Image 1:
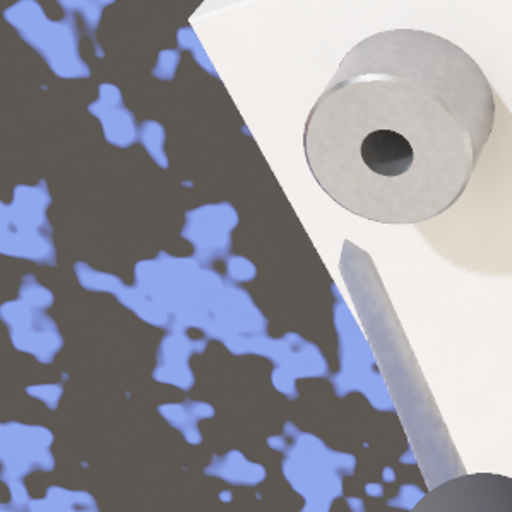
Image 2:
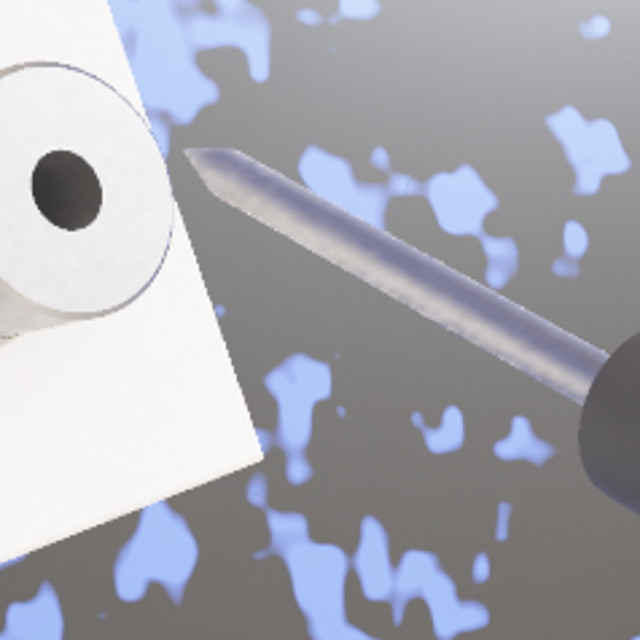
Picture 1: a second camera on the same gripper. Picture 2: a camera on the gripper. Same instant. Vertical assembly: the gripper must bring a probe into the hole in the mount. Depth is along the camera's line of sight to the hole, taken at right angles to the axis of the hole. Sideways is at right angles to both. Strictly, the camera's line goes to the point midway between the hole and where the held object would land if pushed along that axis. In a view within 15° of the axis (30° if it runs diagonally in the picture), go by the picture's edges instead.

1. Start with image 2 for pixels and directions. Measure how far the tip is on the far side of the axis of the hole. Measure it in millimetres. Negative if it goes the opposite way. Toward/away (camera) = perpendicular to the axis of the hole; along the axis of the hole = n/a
-1

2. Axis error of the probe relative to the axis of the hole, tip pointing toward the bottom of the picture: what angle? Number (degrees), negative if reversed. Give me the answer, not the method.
-24
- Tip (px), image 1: (345,241)
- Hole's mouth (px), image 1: (387,153)
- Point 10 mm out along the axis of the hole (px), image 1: (356,209)
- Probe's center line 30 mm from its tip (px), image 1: (434,448)
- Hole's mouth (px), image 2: (67,190)
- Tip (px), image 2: (187,151)
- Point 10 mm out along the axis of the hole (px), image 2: (165,164)
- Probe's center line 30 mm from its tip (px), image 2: (528,342)
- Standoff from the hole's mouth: 14 mm
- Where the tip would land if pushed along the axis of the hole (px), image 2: (52,187)
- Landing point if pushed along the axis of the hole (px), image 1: (387,162)
